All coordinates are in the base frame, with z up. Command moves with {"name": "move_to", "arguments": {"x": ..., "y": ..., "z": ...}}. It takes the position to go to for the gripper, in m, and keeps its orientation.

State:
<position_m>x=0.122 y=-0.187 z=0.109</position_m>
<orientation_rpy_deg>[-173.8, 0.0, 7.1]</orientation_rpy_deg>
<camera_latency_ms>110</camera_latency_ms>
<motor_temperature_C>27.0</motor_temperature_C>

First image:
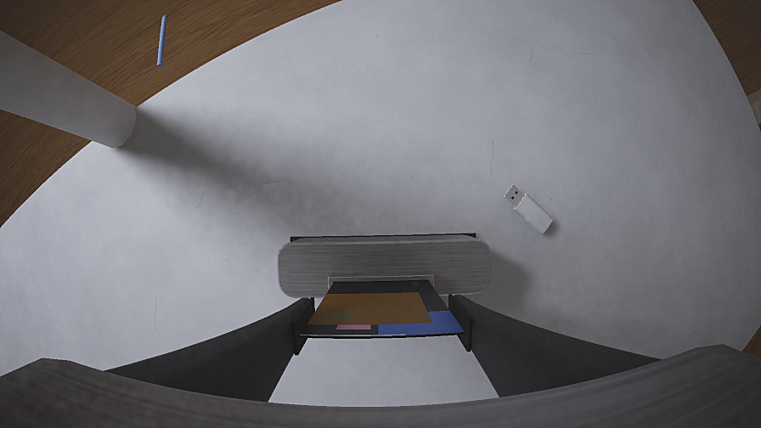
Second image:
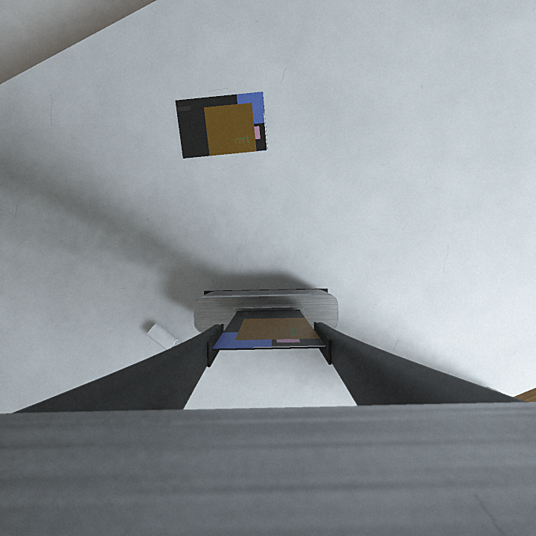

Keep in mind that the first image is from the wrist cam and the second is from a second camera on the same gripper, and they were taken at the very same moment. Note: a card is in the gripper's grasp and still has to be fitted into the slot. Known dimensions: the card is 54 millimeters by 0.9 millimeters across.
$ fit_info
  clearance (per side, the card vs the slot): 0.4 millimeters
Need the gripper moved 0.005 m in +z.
{"name": "move_to", "arguments": {"x": 0.122, "y": -0.187, "z": 0.114}}
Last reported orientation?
[-173.8, 0.0, 7.1]
